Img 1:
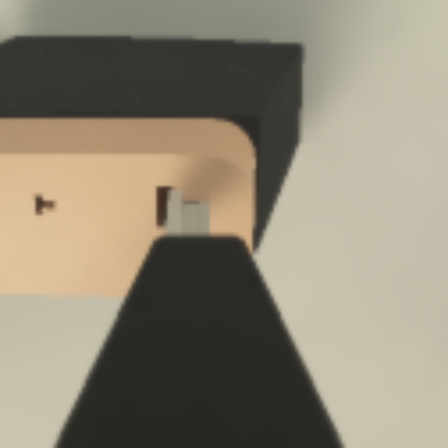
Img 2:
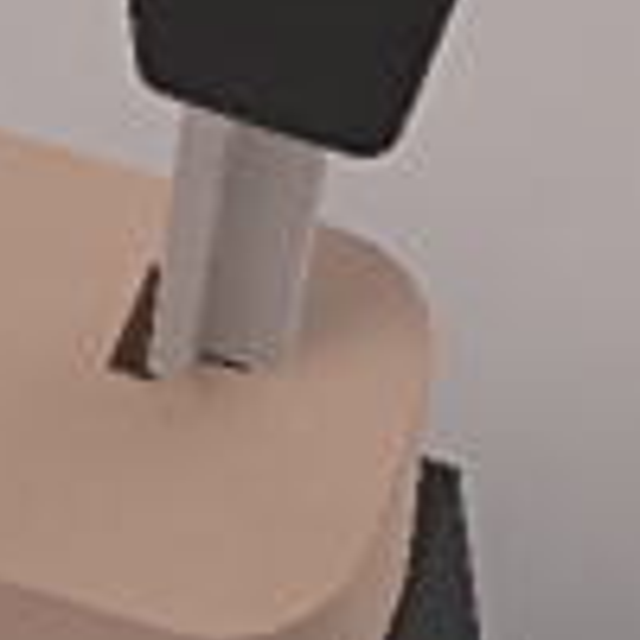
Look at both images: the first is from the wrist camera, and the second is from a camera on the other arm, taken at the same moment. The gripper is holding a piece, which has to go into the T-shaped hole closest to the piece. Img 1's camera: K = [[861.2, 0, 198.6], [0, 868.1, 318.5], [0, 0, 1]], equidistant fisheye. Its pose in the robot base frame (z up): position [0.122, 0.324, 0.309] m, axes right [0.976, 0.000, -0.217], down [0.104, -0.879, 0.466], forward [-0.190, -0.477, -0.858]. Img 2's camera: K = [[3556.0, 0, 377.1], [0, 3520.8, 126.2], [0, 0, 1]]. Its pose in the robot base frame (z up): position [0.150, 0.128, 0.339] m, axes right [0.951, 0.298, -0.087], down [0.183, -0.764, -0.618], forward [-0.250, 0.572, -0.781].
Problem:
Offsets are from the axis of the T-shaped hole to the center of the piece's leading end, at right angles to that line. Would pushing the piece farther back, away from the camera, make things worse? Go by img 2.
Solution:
No
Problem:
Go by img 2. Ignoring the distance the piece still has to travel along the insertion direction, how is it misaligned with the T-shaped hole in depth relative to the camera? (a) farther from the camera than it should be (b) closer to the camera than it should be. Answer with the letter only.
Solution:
b
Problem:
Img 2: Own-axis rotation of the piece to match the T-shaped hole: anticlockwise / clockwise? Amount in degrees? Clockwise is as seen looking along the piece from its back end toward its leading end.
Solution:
0°
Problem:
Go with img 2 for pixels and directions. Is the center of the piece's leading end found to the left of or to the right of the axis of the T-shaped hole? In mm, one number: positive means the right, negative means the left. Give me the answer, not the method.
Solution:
2.5
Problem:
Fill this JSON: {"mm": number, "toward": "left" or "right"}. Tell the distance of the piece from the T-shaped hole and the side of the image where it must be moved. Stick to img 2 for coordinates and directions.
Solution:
{"mm": 2.5, "toward": "left"}
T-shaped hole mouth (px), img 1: [177, 207]
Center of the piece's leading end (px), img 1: [189, 208]
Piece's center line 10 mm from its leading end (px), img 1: [188, 226]
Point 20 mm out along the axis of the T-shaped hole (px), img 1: [168, 243]
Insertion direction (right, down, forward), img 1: [0.07, -0.48, 0.88]
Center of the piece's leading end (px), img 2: [227, 340]
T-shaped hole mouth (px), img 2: [192, 333]
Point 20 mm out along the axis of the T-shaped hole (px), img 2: [195, 171]
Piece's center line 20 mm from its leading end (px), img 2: [253, 186]
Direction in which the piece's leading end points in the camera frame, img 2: [-0.12, 0.56, 0.82]
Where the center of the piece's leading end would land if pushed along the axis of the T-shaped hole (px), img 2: [227, 344]
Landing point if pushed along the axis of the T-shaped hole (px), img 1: [189, 207]
